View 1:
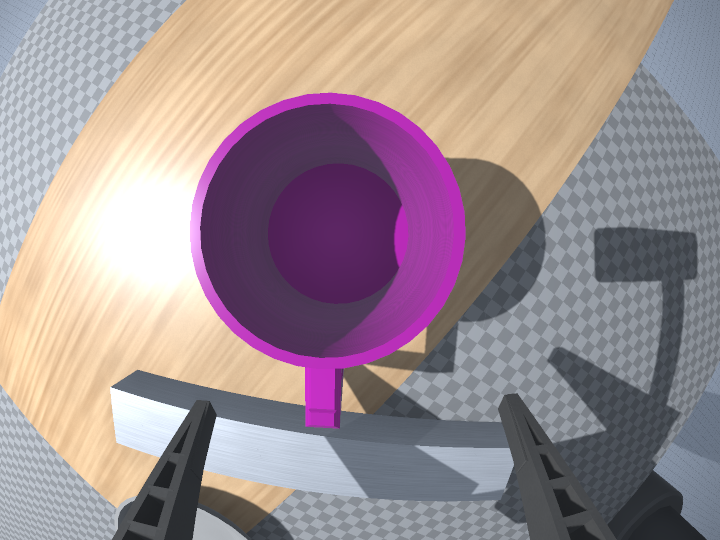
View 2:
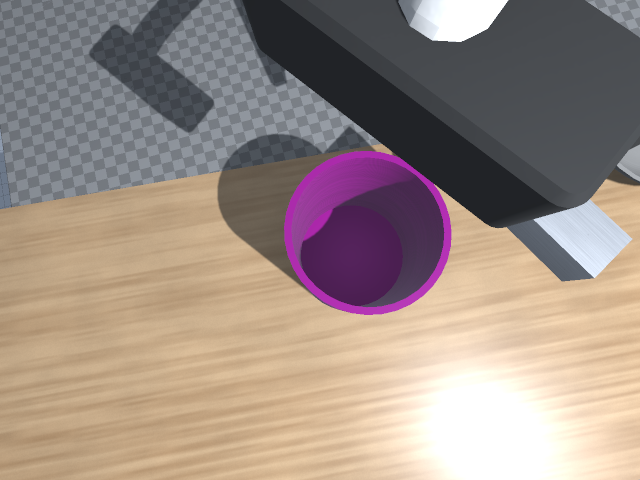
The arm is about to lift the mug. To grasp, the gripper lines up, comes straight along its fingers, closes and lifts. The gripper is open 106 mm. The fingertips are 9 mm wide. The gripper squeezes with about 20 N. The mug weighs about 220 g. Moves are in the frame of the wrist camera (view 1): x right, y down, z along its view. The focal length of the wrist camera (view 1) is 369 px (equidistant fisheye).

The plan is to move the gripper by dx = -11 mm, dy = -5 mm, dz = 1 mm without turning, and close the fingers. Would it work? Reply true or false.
true

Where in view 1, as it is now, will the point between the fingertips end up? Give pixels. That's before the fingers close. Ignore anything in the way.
(325, 397)

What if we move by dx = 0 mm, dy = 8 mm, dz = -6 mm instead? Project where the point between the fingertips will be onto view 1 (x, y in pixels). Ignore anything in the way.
(357, 440)

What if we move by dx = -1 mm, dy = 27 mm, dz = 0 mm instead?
(354, 476)

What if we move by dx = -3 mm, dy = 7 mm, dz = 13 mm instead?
(348, 414)

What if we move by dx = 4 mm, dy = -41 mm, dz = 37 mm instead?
(366, 290)
